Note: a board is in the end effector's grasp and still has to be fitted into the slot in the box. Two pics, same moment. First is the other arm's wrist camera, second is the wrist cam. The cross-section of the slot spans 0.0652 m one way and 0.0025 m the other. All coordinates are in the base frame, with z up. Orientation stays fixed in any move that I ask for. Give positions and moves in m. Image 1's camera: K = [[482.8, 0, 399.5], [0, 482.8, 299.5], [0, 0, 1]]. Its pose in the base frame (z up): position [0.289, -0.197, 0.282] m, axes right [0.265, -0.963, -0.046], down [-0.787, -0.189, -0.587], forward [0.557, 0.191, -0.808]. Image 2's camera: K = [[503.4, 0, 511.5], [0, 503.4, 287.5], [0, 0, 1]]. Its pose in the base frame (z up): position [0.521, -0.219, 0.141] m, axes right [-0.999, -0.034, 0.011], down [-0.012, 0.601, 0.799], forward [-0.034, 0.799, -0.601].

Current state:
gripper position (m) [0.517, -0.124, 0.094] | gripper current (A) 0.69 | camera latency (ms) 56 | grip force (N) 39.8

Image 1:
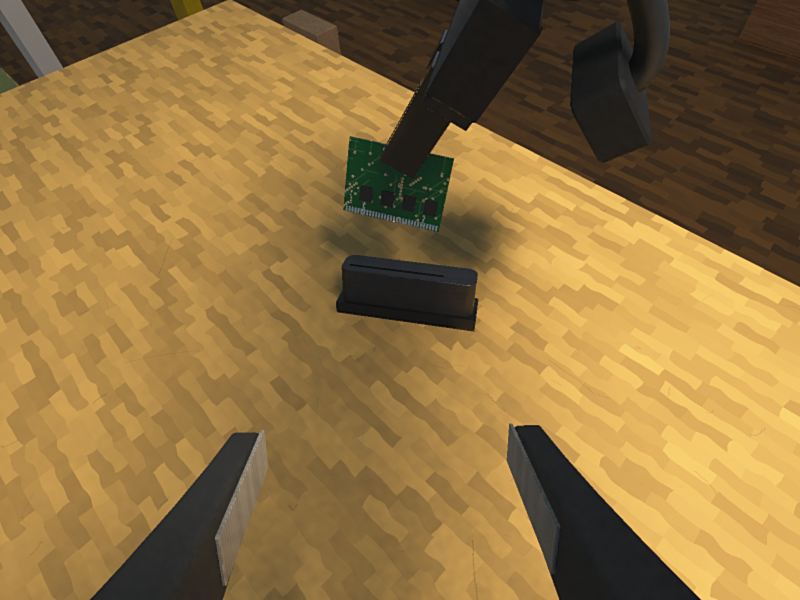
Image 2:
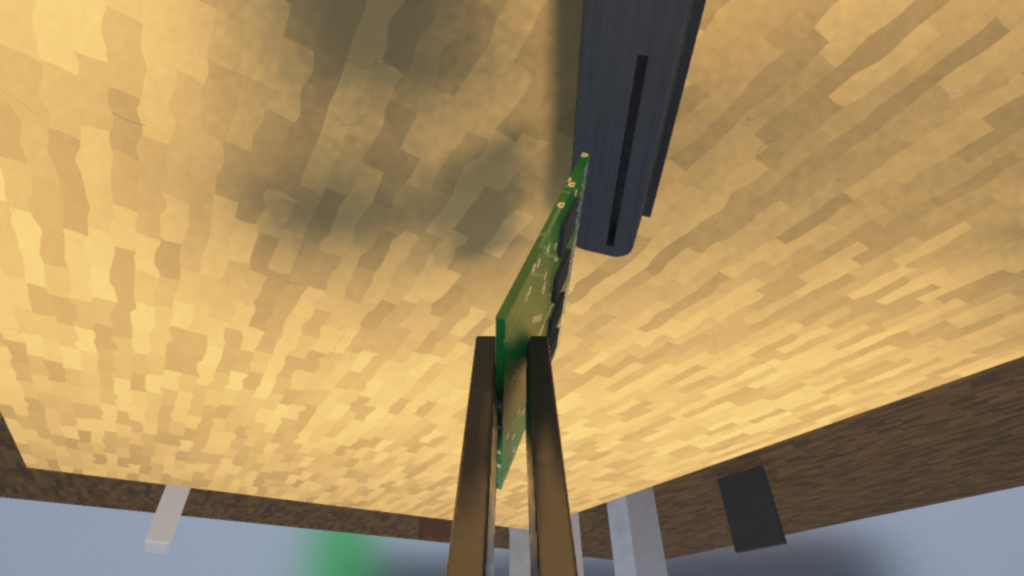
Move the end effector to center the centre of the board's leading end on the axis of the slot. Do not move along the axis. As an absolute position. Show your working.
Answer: Now at [0.517, -0.124, 0.094]
Move by [-0.005, -0.006, 0.002]
x: 0.517 - 0.005 = 0.512
y: -0.124 - 0.006 = -0.130
z: 0.094 + 0.002 = 0.096
Answer: [0.512, -0.130, 0.096]
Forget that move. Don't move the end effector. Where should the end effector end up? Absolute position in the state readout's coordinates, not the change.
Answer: [0.517, -0.124, 0.094]
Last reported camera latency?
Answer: 56 ms
